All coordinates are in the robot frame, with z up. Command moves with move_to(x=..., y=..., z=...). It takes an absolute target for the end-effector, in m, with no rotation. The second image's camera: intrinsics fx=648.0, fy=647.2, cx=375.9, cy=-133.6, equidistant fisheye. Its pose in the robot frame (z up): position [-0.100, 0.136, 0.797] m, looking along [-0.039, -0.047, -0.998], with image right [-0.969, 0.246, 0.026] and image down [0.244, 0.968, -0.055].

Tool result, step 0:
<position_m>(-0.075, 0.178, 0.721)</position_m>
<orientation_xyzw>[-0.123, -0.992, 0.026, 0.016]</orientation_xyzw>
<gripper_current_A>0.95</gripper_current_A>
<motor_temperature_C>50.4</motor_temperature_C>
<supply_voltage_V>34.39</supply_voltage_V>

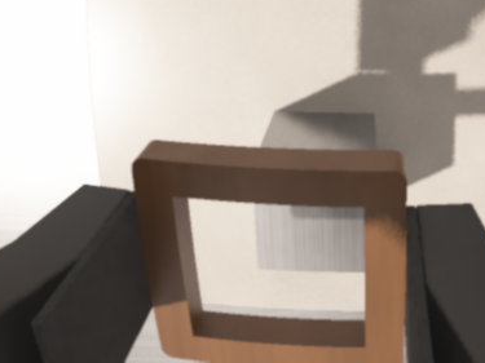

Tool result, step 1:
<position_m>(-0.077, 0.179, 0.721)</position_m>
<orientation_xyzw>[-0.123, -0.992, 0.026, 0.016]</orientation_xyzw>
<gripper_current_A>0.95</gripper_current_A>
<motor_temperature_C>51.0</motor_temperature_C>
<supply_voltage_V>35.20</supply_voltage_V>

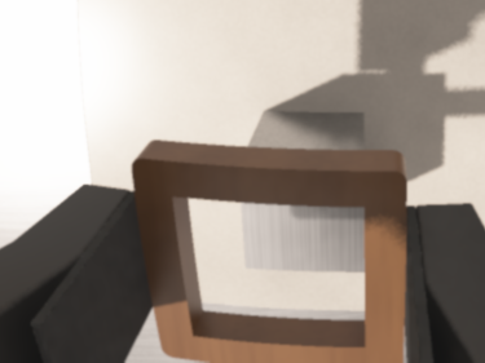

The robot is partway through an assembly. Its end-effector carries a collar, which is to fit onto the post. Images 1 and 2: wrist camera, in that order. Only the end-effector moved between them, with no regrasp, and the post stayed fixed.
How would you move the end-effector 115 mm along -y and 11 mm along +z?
move_to(x=-0.077, y=0.064, z=0.732)
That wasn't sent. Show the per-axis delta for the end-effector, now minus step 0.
(-0.002, 0.001, 0.000)
